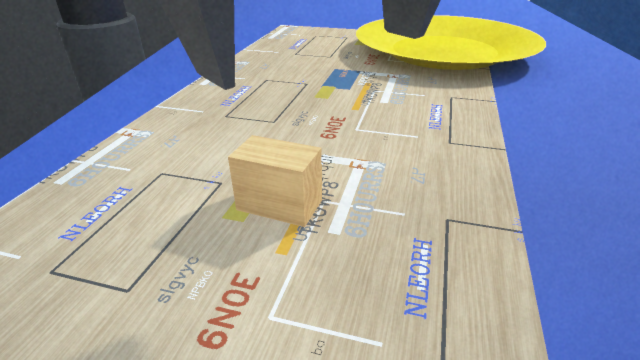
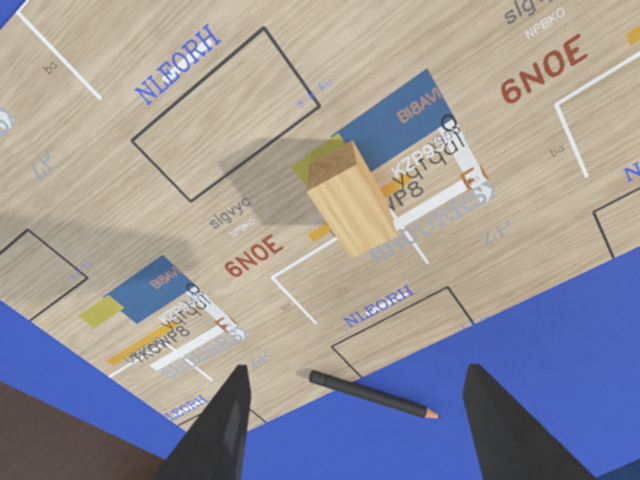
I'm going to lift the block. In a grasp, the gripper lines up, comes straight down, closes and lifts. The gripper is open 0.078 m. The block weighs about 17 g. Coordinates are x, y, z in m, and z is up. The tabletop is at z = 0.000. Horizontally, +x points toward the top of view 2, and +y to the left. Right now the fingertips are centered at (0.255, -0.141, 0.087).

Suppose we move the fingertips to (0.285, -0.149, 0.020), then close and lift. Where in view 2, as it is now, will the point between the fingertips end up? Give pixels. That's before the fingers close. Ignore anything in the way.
(367, 219)

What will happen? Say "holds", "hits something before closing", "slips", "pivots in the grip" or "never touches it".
holds

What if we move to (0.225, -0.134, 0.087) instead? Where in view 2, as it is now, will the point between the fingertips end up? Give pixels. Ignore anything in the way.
(336, 430)

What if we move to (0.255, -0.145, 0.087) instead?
(367, 379)

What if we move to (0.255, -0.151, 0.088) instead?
(384, 380)

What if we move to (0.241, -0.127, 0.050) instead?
(318, 336)

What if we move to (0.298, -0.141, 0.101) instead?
(367, 316)

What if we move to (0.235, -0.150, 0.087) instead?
(378, 416)
